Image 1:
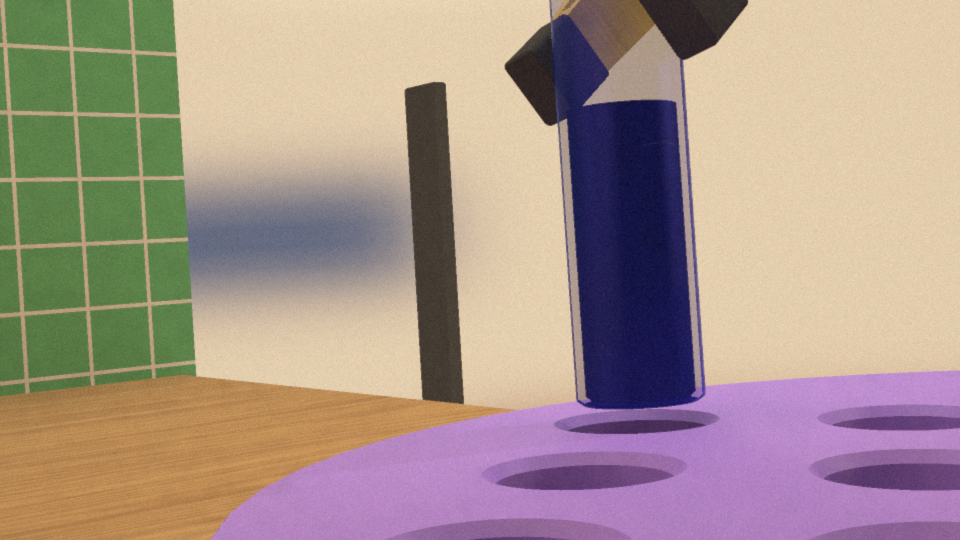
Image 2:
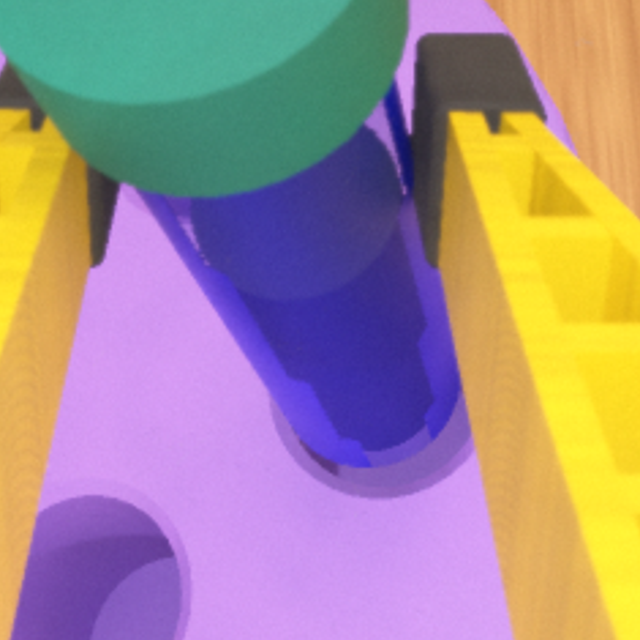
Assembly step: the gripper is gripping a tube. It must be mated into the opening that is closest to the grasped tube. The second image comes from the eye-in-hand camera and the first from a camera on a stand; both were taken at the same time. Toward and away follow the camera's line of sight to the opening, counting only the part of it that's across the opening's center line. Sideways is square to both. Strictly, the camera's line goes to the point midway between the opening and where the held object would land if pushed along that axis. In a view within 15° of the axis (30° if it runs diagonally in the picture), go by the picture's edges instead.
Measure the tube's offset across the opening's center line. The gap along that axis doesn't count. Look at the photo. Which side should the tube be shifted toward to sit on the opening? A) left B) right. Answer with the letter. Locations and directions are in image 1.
A

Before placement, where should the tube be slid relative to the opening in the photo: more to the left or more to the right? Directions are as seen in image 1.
It should be slid more to the left.

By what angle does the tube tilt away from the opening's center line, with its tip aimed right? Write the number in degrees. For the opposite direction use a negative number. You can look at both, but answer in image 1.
+1

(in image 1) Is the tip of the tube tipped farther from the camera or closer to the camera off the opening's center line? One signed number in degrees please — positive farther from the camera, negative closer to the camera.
-1
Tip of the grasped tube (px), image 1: (640, 401)
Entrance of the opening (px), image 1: (635, 420)
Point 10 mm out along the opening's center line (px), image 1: (633, 371)
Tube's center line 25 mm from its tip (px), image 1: (632, 277)
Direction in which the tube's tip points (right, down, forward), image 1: [0.07, 1.00, 0.00]
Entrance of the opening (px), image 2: (381, 379)
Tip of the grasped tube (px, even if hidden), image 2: (369, 376)
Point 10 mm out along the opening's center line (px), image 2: (370, 357)
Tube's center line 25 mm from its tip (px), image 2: (343, 314)
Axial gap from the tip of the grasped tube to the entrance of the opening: 4 mm
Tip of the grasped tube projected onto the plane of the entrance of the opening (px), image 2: (373, 384)
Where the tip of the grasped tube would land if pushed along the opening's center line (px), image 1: (642, 420)

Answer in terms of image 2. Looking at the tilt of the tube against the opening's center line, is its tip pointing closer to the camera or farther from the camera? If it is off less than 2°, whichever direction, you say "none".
none
